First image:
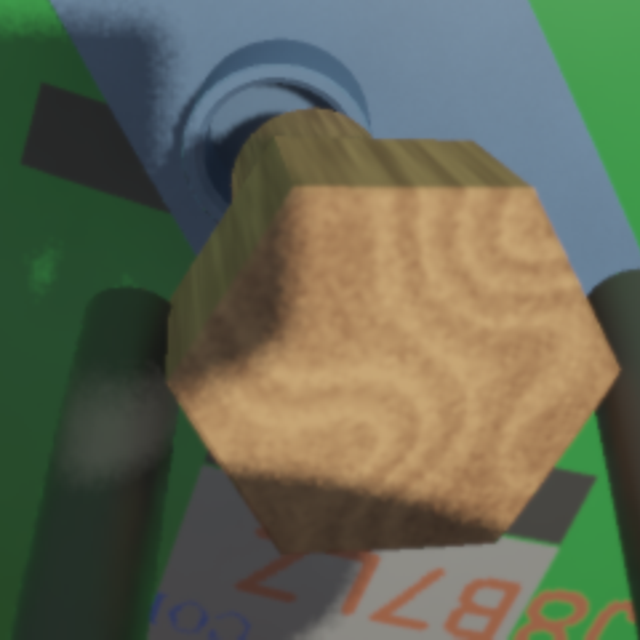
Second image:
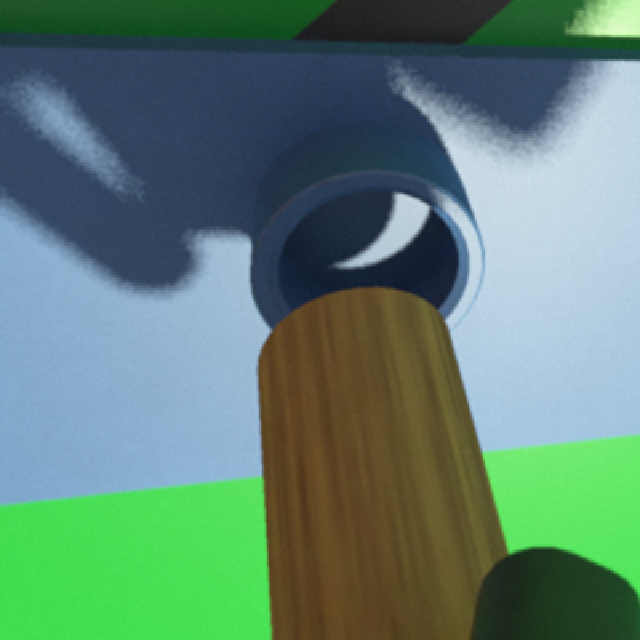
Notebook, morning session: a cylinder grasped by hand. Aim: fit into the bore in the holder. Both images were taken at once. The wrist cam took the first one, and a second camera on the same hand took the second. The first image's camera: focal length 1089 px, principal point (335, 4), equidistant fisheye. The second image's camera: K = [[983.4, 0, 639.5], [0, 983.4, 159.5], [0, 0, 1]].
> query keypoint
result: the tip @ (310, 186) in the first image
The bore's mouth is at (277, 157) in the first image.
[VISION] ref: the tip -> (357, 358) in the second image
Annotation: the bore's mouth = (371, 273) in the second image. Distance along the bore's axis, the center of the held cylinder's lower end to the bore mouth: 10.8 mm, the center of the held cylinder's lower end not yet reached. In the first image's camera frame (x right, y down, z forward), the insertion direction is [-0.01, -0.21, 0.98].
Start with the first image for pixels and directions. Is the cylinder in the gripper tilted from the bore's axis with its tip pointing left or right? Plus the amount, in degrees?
left, 6°

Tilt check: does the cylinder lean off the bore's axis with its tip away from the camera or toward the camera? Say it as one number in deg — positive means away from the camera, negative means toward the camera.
8

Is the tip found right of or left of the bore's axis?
right

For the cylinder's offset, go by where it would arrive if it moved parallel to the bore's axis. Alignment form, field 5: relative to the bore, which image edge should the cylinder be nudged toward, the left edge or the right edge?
Left edge
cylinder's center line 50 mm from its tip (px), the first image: (375, 324)
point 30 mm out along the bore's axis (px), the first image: (267, 246)
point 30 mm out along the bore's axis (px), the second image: (395, 441)
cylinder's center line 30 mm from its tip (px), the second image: (397, 603)
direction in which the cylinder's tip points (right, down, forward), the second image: [-0.33, -0.57, 0.75]
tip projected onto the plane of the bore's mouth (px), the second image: (351, 304)
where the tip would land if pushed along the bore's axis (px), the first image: (311, 157)

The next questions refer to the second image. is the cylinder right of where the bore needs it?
no

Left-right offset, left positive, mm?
2.7 mm

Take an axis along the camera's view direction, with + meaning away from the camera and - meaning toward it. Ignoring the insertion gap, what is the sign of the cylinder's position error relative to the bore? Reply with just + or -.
+
